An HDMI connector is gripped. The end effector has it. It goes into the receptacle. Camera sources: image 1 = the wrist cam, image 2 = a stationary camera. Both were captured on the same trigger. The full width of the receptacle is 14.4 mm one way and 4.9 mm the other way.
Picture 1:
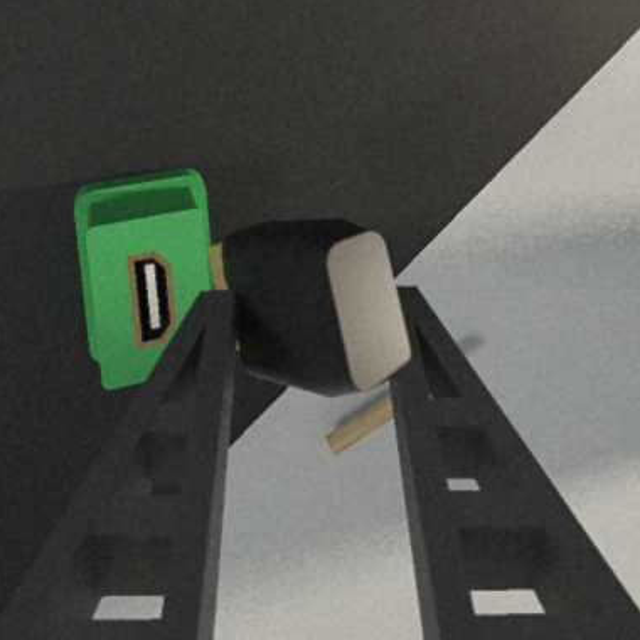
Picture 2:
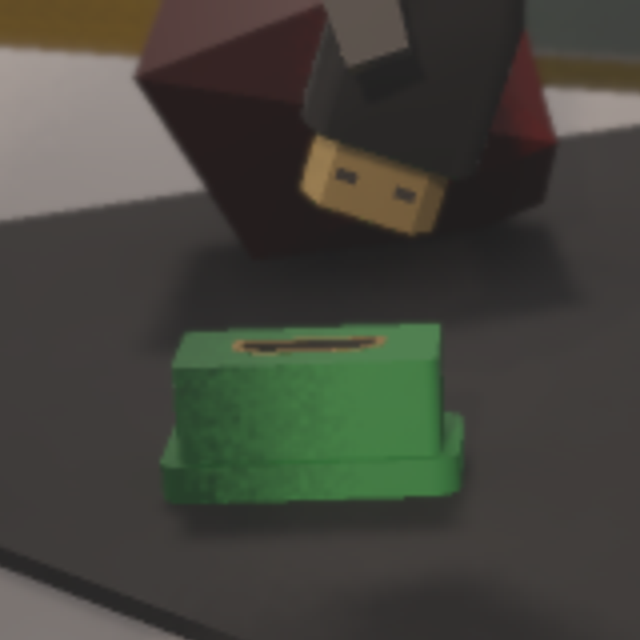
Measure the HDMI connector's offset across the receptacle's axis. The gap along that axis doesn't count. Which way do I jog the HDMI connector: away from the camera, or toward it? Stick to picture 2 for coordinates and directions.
away
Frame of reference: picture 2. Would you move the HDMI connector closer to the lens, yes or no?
No
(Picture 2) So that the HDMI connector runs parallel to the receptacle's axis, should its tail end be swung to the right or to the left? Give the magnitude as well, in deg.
18° left
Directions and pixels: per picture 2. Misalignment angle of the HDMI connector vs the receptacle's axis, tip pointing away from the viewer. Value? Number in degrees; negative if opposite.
24
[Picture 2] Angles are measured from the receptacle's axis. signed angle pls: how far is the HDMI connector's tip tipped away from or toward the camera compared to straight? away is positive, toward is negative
+24°
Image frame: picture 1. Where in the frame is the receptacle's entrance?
(153, 298)
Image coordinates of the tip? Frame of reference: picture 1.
(229, 291)
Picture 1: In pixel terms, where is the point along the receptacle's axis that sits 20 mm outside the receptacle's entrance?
(165, 375)
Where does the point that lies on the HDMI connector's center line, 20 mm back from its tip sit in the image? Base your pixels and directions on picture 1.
(308, 300)
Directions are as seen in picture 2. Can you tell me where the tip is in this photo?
(366, 209)
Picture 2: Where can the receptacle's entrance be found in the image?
(308, 345)
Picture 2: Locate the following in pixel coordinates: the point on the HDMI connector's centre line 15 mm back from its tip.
(407, 80)
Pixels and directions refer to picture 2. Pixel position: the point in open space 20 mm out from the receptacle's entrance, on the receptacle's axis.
(296, 150)
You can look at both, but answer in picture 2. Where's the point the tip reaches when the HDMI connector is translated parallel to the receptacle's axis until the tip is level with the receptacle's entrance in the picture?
(374, 363)
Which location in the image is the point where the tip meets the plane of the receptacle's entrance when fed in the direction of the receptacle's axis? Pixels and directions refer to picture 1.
(212, 243)
